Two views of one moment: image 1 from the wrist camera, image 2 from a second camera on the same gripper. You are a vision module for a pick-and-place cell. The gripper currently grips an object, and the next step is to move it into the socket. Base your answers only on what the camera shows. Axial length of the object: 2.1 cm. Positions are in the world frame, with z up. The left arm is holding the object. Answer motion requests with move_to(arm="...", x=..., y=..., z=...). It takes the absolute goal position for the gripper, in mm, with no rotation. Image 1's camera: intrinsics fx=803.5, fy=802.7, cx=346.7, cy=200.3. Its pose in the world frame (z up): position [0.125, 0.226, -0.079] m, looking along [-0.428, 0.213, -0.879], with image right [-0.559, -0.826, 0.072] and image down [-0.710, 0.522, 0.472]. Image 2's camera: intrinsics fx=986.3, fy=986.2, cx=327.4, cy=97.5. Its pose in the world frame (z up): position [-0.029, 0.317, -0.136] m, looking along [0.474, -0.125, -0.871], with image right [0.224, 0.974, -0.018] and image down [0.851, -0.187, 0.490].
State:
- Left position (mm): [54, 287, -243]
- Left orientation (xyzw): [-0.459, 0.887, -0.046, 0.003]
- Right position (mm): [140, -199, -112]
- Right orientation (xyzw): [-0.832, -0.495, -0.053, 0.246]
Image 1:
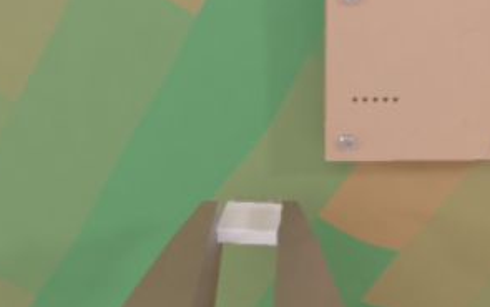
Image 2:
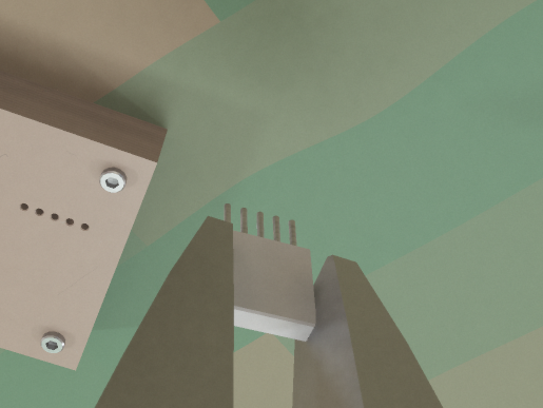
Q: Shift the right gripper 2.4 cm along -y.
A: move_to(arm="right", x=140, y=-223, z=-112)
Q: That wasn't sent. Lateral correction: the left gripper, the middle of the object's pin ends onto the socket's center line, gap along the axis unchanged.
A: move_to(arm="left", x=55, y=251, z=-243)
